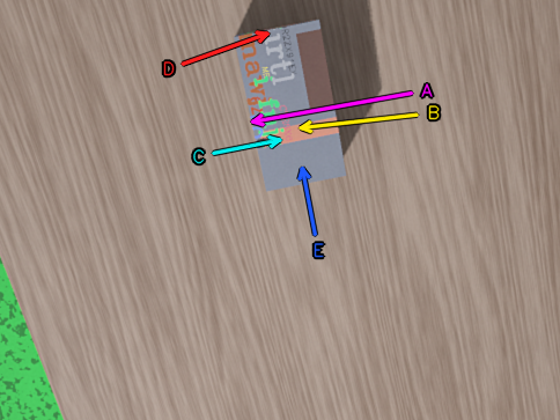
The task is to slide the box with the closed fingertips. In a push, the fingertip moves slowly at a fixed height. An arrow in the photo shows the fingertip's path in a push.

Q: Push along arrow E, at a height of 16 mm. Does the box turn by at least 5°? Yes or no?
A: No
